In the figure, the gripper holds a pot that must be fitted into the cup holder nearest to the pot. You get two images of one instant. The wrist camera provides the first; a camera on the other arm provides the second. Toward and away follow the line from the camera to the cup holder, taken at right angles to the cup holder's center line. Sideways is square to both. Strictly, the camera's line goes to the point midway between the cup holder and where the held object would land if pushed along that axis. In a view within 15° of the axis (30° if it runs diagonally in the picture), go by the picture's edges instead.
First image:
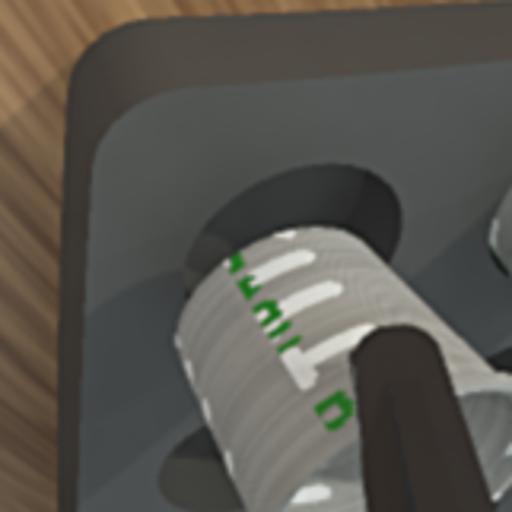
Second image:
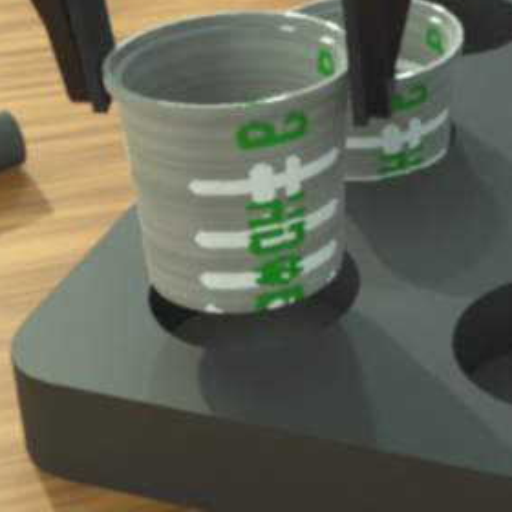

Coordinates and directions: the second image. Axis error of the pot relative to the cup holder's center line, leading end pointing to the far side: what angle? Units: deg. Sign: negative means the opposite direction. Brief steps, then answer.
If it were straight, the pot would be seen about 56° from end-on
It's seen about 60° from end-on
Its rear end leans 60 - 56 = 4° to the far side, so its leading end points to the near side
Answer: -4
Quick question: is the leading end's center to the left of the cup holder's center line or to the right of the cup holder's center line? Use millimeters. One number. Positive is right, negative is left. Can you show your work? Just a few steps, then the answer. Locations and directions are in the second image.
Leading end at [246, 260], cup holder at [255, 285]
Gap along the axis ≈ 9.2 mm
Pushed straight in, it lands at [250, 308]
Its miss has a component of 6.4 px left
Scale that way ≈ 6.15 px/mm
Offset = 6.4 / 6.15 = 1.0 mm
Answer: -1.0
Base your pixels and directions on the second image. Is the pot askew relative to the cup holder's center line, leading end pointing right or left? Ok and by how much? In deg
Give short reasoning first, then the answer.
Leading end at [246, 260]
30 mm back along its center line: [233, 89]
If it were straight, that would be at [232, 95]
The difference has a component of 1.9 px right
At about 6.61 px/mm, that's 1.9 / 6.61 = 0.3 mm
Its rear end leans asin(0.3 / 30) = 1° that way, so its leading end points left
Answer: 1 degree left
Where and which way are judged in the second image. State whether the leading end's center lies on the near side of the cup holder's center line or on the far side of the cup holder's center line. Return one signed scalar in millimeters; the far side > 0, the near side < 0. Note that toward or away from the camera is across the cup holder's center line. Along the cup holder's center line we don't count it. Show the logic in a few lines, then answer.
The second image: leading end at [246, 260], cup holder at [255, 285]
The first image: leading end at [280, 312], cup holder at [296, 256]
Let g be the gap along the axis, d the offset away from the second image's camera, and s the offset to the right in the second image
s ≈ -1.0 mm
In the second image it looks 4.1 mm out along the axis: 0.82 g + 0.57 d = 4.1
In the first image it looks -6.1 mm across the axis (right is positive): 1.0 d - 0.05 s = -6.1
Solving: g = 9.3 mm, d = -6.1 mm
Answer: -6.1
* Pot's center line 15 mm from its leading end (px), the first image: [328, 383]
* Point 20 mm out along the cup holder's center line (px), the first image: [351, 348]
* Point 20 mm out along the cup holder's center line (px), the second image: [246, 182]
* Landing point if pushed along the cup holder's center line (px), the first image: [257, 270]
